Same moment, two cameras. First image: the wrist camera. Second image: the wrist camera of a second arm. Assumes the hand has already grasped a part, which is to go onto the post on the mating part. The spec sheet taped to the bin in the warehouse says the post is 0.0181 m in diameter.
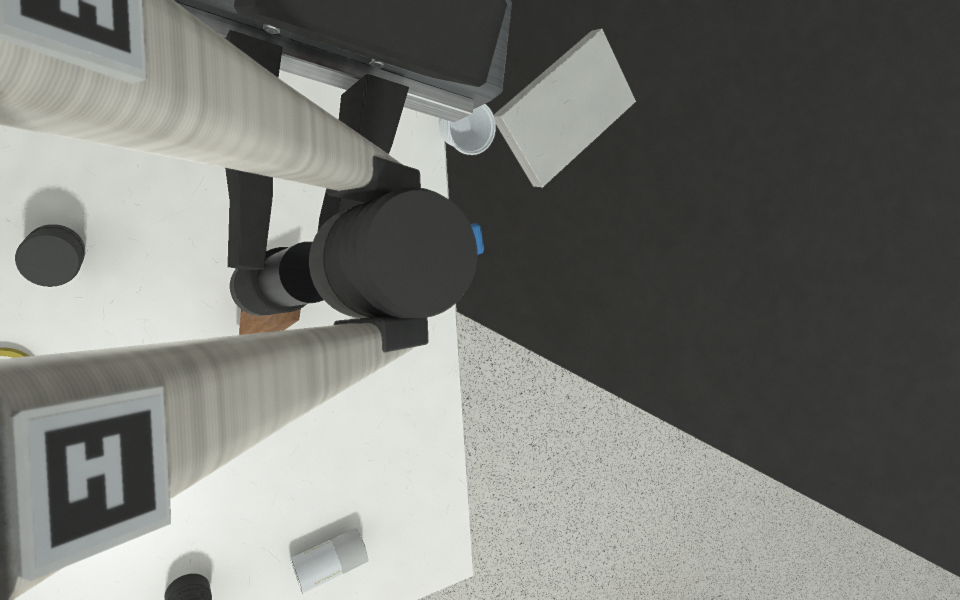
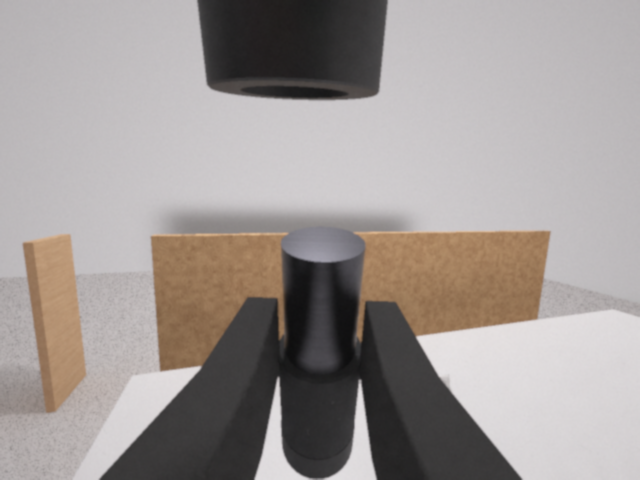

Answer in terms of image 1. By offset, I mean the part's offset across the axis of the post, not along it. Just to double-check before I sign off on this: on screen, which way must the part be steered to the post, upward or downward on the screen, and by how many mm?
Upward, 2 mm
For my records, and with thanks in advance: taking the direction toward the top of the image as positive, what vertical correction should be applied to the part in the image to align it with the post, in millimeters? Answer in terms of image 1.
+2 mm
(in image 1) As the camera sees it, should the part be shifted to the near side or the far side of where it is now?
the near side
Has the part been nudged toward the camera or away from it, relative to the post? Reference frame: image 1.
Away from it
